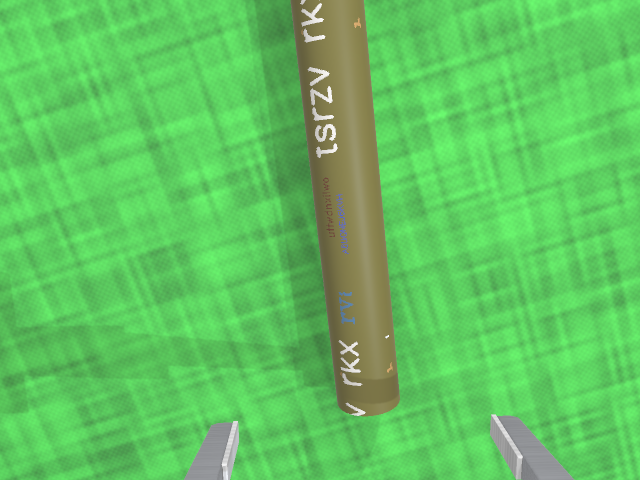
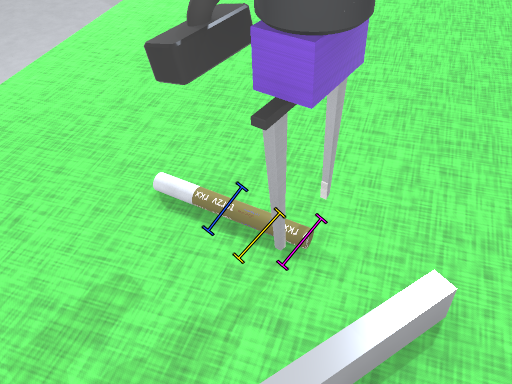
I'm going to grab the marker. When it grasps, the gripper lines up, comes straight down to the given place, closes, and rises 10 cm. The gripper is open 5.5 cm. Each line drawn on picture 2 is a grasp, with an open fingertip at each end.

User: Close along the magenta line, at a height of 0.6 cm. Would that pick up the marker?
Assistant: Yes.
